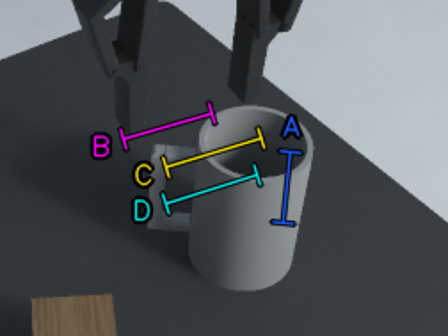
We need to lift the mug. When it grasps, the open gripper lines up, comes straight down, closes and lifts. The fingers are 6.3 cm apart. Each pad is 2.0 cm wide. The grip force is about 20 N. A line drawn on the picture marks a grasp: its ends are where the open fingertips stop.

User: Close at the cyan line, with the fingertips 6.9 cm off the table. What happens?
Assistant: It's held firmly, and lifts cleanly.
